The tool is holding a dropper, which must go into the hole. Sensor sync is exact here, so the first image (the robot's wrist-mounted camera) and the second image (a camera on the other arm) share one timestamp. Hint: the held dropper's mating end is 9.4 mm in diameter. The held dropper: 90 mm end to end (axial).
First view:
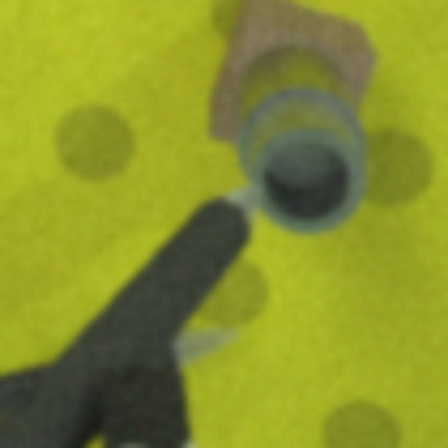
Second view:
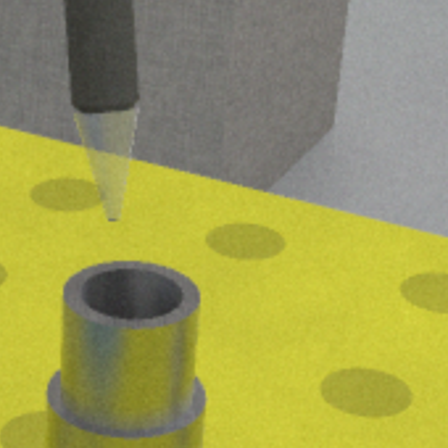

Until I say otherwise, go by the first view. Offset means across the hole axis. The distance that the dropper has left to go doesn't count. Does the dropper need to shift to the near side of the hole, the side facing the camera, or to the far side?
far
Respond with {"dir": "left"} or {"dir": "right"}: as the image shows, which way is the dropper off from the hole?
{"dir": "left"}
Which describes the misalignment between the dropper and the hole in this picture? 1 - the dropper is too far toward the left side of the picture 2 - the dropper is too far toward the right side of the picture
1
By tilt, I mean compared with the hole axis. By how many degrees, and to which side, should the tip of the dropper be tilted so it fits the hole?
18° to the left
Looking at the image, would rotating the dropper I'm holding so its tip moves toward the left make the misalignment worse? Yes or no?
No
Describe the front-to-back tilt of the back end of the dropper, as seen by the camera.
Leaning toward the camera
